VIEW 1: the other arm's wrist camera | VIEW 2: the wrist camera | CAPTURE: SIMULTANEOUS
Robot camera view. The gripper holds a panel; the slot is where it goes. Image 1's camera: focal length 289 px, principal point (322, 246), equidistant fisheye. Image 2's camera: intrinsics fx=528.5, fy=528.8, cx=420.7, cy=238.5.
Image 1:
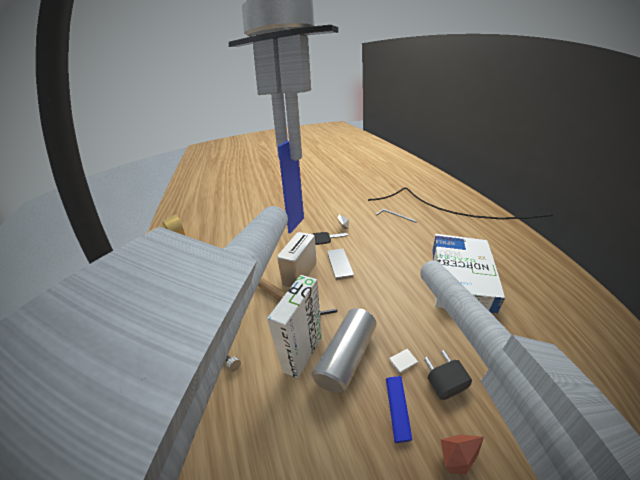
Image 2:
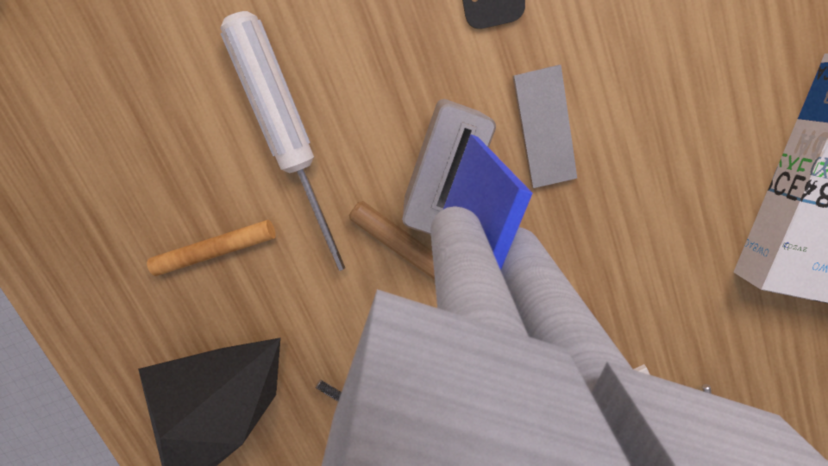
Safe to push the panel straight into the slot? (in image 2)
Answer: Yes. It's lined up and straight, so slide it straight in.
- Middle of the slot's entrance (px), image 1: (298, 242)
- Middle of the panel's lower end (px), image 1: (296, 225)
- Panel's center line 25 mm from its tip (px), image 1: (294, 206)
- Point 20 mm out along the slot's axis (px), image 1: (296, 228)
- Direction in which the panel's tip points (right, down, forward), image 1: [0.05, 0.82, 0.58]
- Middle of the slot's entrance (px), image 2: (453, 168)
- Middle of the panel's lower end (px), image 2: (458, 179)
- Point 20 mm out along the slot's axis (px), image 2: (457, 177)
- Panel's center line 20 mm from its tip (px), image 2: (462, 190)
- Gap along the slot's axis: 23.2 mm
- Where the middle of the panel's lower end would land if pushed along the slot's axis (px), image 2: (453, 168)
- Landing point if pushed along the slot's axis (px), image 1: (298, 242)
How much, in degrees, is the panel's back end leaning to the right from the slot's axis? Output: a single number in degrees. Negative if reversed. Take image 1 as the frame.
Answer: 0
